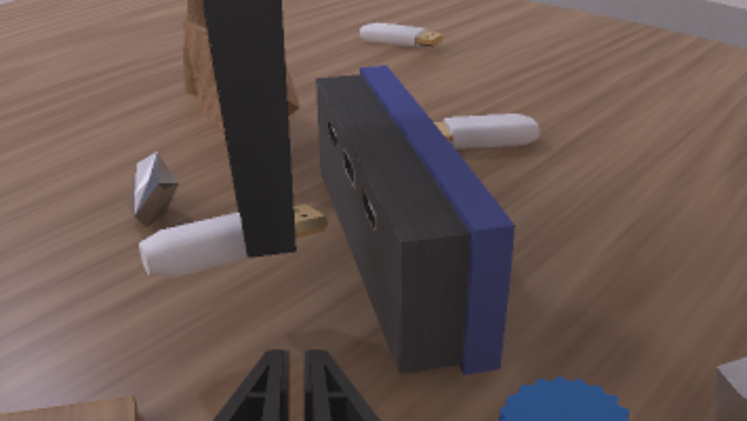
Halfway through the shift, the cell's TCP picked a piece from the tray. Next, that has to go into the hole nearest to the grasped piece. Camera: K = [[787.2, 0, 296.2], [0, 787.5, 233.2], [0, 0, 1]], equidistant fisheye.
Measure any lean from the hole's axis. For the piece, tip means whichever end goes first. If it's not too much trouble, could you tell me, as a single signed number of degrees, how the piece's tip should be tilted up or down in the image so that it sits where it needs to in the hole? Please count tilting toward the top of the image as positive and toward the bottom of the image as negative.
-6°
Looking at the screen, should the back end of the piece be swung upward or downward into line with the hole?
upward
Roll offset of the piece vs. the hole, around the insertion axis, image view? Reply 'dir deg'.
ccw 13
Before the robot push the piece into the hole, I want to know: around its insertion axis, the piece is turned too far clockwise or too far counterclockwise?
Too far counterclockwise
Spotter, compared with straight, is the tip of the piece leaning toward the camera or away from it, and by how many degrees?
Away from the camera, 12°
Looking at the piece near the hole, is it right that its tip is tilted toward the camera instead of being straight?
No
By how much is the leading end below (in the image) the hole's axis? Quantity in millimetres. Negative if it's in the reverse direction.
0
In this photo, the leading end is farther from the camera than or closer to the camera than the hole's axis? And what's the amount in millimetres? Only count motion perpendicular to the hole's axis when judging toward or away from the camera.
Unclear from this view: probably between 3 mm closer and 9 mm farther. A closer look or another angle would help.
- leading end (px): (317, 218)
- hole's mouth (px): (369, 210)
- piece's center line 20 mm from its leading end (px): (240, 235)
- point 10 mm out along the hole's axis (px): (329, 215)
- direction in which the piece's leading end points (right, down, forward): [0.93, -0.22, 0.29]
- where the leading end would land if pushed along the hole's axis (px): (365, 212)
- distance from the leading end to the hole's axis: 6 mm
